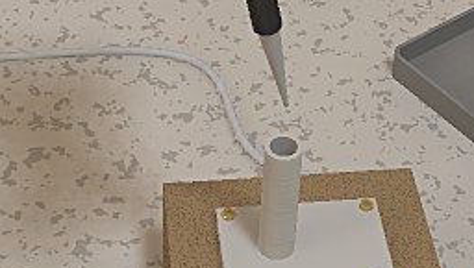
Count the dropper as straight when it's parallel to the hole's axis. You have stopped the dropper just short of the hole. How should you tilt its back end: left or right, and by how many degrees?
Right, 13°
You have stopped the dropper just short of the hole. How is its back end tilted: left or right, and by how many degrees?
Left, 13°
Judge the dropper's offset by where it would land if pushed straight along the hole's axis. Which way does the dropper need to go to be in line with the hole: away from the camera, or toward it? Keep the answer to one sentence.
It needs to go toward the camera.
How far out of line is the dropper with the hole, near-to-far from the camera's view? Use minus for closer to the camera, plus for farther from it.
+4.0 mm
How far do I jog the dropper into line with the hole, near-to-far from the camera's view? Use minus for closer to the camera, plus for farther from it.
-4.0 mm
